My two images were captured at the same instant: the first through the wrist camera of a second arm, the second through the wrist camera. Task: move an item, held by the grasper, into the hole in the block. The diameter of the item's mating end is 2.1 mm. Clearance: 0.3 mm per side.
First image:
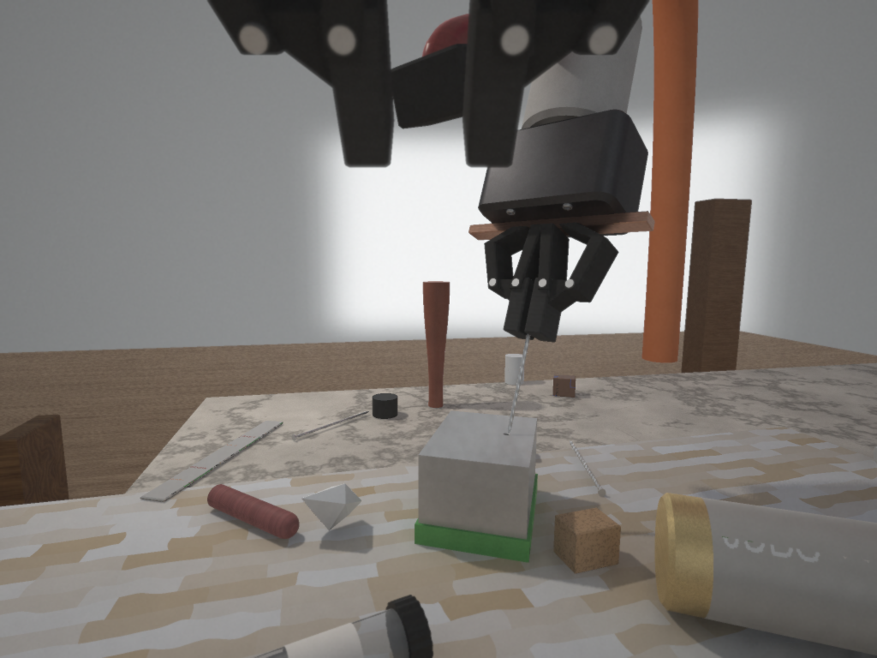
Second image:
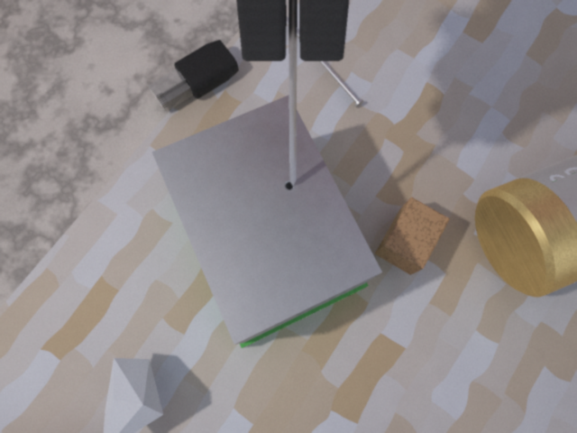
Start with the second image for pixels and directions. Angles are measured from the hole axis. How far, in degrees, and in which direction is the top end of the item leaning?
2° to the left

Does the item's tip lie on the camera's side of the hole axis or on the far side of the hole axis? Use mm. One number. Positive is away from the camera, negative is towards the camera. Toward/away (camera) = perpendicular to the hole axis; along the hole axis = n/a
0

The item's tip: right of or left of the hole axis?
right

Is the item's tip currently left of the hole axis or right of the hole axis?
right

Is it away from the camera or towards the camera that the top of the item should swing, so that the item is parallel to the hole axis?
towards

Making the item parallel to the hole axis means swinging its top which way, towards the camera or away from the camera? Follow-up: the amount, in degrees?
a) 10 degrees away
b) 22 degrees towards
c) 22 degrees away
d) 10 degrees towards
b
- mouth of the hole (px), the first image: [506, 434]
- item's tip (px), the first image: [508, 434]
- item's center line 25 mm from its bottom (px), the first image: [517, 388]
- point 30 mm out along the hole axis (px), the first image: [508, 379]
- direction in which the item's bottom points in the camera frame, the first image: [-0.23, 0.96, -0.16]
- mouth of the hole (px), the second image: [289, 185]
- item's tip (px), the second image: [292, 185]
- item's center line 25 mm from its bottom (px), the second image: [292, 130]
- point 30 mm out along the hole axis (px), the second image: [291, 150]
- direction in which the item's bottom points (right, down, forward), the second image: [0.00, 0.60, 0.80]
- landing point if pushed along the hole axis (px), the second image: [292, 185]
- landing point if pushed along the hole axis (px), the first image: [508, 434]

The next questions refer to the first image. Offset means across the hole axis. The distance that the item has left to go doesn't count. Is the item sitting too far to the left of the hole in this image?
No

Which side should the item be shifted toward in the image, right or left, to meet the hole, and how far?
Left, 1 mm
